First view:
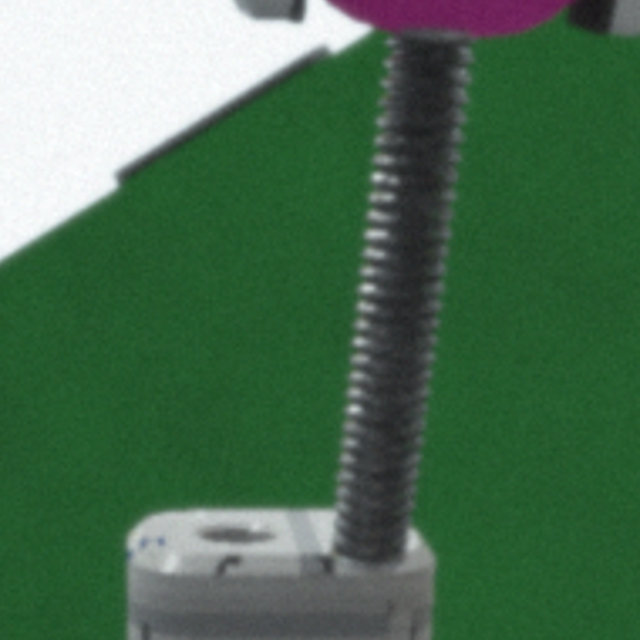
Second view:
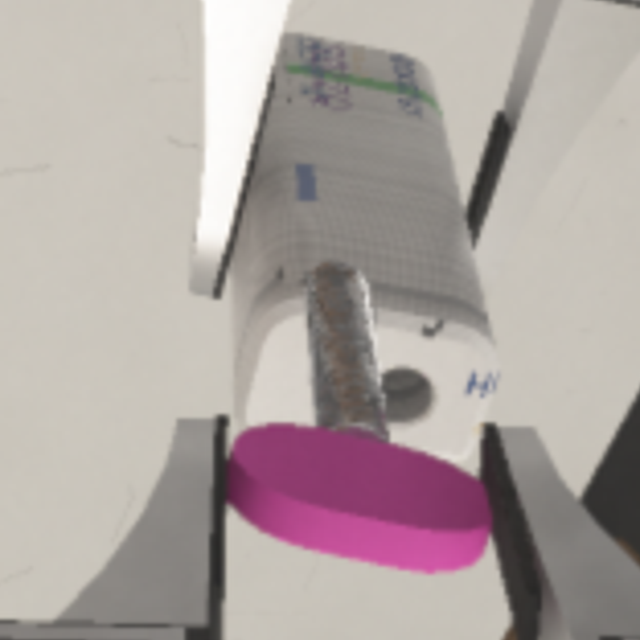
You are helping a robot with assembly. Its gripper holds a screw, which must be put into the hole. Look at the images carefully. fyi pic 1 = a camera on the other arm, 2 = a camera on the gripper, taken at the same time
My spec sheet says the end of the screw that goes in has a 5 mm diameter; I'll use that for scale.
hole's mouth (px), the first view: (238, 533)
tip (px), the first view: (367, 557)
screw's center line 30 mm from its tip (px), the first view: (429, 54)
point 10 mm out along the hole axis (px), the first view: (240, 385)
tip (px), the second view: (335, 288)
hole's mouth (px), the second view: (400, 397)
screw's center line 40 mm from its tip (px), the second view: (361, 518)
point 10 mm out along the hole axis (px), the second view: (411, 469)
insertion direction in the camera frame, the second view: [0.00, -0.50, 0.87]
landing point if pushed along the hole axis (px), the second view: (335, 285)
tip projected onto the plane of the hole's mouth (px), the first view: (367, 565)
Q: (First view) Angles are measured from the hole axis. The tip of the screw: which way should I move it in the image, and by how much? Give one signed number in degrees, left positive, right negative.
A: -4°
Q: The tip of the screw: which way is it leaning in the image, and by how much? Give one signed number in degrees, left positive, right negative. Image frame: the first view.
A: 4°
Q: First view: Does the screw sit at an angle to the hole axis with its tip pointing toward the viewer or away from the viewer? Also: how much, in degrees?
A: away, 9°
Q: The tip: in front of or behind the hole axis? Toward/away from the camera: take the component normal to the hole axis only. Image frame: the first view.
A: in front
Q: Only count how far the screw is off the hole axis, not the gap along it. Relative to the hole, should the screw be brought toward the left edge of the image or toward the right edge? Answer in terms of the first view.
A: It should be brought toward the left edge.
